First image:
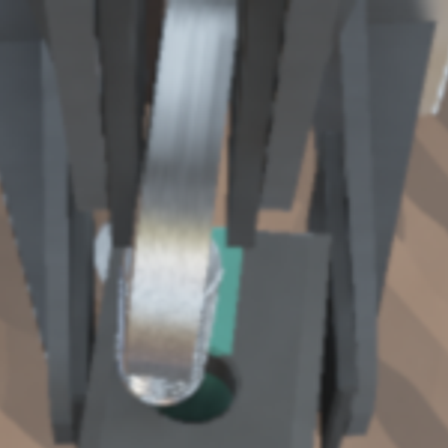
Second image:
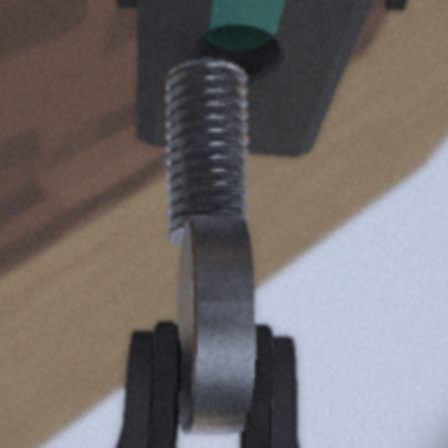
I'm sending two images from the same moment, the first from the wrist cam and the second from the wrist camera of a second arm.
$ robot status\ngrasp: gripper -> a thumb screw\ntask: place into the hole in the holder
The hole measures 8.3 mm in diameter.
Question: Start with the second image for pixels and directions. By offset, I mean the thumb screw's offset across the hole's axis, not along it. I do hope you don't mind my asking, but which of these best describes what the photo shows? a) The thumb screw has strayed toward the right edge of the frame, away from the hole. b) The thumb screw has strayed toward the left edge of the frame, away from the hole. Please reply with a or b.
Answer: b
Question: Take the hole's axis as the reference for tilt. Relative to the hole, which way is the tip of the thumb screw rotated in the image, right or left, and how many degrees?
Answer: Left, 2.8 degrees
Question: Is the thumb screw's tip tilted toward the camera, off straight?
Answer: Yes.
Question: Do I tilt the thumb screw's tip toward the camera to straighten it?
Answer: No.
